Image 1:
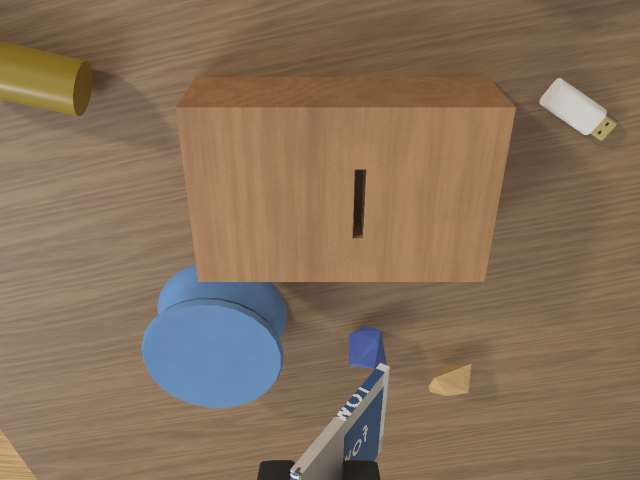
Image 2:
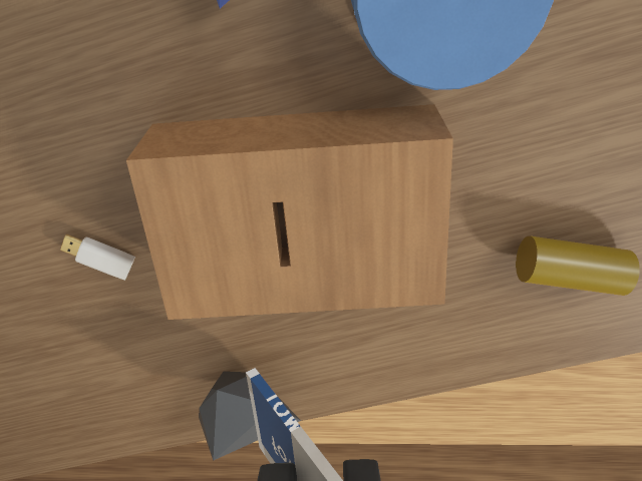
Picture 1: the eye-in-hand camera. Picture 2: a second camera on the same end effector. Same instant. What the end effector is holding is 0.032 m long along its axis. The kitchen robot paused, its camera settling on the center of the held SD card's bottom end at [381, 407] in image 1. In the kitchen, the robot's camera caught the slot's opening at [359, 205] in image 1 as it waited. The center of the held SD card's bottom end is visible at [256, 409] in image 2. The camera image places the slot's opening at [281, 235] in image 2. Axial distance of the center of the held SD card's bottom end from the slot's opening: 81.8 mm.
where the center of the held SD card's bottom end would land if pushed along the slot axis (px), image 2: [279, 221]
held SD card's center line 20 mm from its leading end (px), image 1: [332, 472]
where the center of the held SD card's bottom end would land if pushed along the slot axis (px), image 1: [358, 220]
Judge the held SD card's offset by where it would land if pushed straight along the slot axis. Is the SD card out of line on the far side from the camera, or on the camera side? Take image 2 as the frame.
On the camera side, 6 mm.
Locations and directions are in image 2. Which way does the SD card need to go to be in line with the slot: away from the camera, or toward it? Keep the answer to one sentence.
It needs to go away from the camera.
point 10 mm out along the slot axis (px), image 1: [361, 220]
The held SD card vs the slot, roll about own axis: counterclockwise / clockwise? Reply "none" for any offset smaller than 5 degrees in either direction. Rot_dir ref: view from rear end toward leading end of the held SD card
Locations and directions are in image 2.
none
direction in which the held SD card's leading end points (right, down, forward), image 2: [-0.55, -0.44, 0.71]
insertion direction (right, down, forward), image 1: [0.00, -0.51, 0.86]
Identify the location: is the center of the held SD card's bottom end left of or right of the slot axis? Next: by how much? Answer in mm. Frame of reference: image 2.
left, 1 mm
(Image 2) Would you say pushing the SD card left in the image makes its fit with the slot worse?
Yes
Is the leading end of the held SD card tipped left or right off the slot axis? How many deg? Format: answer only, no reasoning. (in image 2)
left, 33 degrees
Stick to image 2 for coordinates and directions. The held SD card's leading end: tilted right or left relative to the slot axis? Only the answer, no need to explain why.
left
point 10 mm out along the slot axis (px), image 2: [279, 251]
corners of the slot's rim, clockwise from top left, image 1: [355, 169], [366, 169], [363, 238], [352, 238]
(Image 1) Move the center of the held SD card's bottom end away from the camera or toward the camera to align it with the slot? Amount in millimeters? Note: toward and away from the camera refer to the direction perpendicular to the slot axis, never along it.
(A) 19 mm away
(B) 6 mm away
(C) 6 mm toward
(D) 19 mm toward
C
